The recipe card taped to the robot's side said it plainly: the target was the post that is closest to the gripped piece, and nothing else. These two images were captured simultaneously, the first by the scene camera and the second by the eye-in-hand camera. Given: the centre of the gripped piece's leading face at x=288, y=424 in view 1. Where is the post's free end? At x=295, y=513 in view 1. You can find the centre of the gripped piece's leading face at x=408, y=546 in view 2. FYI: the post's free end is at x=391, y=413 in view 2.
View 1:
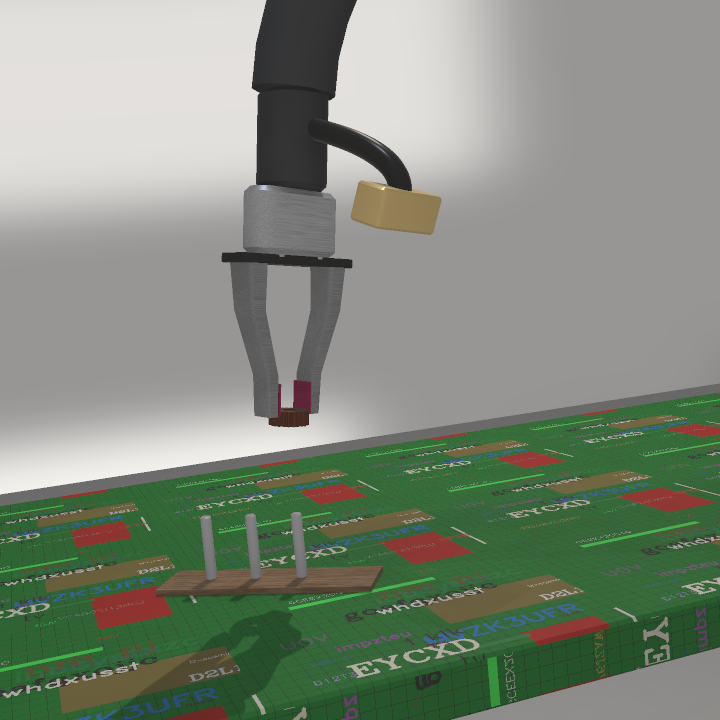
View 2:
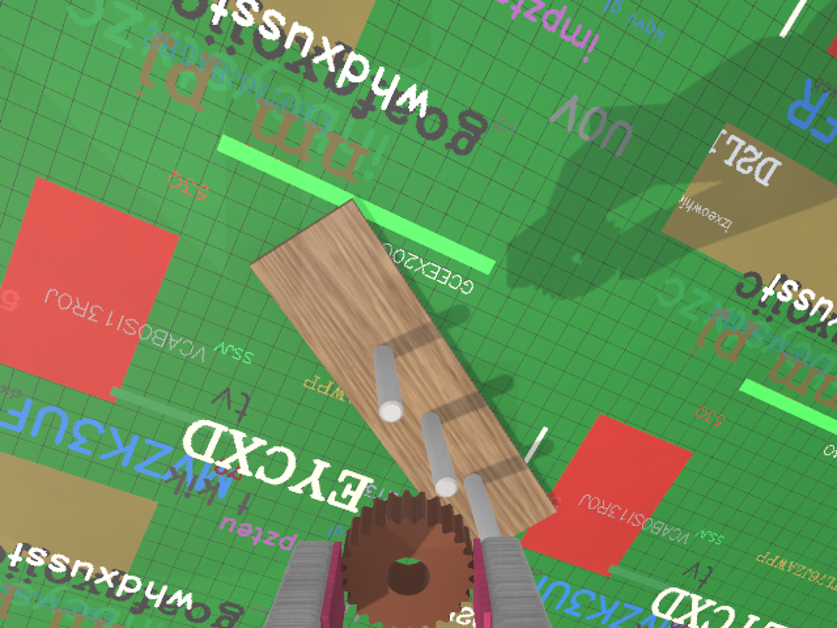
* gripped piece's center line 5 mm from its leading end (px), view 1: x=288, y=416
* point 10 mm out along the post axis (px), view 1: x=294, y=498
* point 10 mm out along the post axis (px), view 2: x=394, y=430
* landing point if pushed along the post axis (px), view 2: x=389, y=411
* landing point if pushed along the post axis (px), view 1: x=297, y=512
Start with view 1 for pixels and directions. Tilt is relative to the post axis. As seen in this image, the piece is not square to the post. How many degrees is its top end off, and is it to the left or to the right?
6.7 degrees, to the right
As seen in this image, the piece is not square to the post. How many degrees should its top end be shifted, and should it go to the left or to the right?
6.7 degrees, to the left
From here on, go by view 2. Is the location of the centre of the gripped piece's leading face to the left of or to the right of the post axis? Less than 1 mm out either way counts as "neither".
neither
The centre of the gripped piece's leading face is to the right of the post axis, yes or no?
no
